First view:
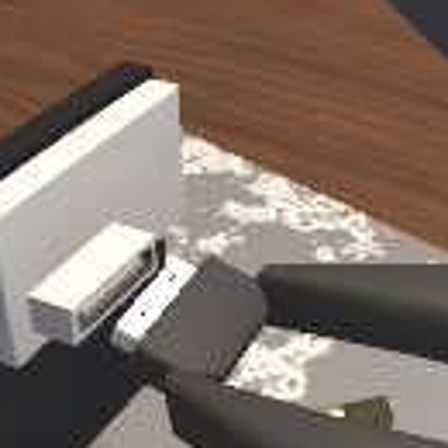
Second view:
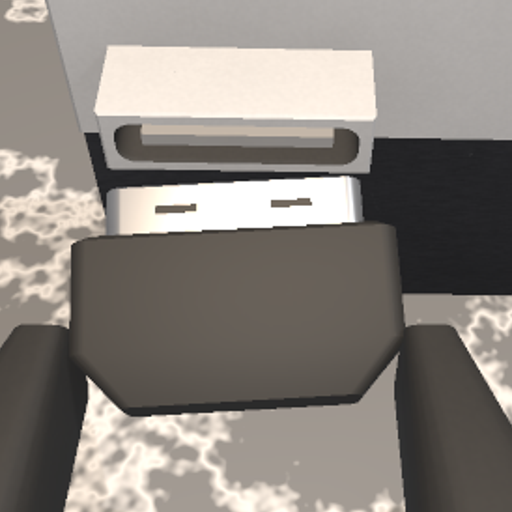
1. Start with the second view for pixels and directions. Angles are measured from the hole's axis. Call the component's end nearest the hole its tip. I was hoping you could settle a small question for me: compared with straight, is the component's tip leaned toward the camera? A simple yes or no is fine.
Yes

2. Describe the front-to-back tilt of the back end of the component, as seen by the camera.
Leaning away from the camera

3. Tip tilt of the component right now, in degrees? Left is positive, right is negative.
+6°
